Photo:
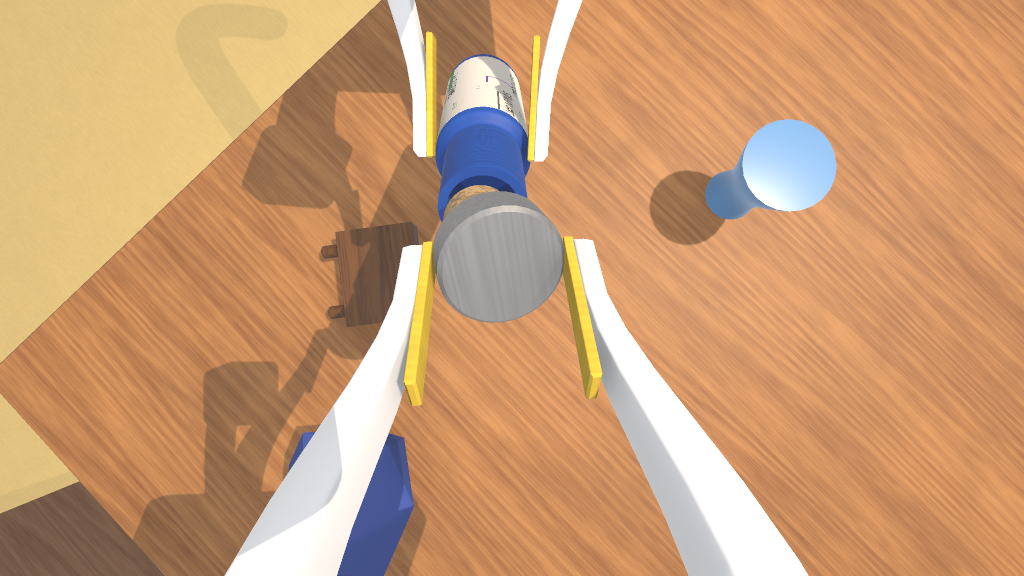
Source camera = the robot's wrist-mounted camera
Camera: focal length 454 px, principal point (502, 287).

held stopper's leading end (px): (478, 219)
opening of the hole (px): (483, 208)
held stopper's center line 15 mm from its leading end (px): (489, 242)
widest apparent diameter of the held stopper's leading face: 70 px
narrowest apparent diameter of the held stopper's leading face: 64 px
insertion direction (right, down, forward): [-0.03, -0.66, 0.75]
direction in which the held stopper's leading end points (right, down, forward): [-0.23, -0.50, 0.84]
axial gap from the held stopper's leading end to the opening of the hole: 8.8 mm
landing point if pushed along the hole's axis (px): (478, 202)
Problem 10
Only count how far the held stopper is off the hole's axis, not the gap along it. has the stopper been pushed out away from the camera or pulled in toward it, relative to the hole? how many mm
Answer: pulled in toward the camera, 2.0 mm
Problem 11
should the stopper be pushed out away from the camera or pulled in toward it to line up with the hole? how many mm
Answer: pushed out away from the camera, 2.0 mm
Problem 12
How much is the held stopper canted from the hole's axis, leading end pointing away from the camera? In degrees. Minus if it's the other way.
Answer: 11
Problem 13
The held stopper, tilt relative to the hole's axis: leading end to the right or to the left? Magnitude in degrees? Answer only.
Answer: 11° left
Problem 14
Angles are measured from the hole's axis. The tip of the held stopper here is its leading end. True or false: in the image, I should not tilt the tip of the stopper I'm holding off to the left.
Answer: True
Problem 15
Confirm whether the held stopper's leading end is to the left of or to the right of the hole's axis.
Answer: left
